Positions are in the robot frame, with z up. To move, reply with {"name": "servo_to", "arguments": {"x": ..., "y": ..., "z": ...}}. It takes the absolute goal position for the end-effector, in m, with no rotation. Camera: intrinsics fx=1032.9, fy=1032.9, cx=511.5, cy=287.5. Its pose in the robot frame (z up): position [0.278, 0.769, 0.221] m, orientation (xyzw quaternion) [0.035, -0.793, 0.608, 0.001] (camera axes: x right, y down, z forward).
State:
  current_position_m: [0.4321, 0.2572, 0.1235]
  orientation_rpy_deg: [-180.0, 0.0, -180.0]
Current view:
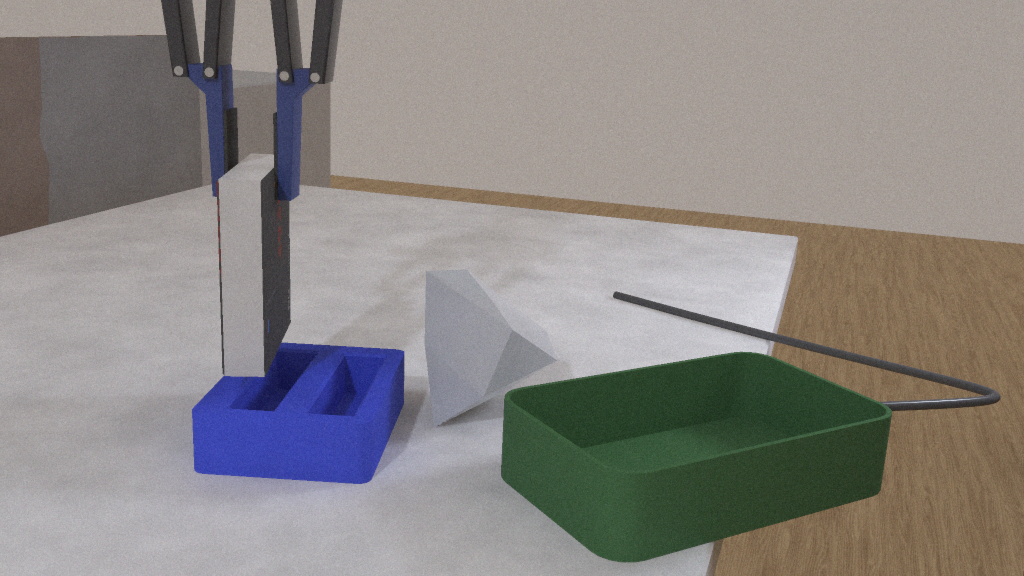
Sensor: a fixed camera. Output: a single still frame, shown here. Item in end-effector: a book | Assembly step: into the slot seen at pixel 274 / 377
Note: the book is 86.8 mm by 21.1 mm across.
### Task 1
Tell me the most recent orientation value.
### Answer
[-180.0, 0.0, -180.0]
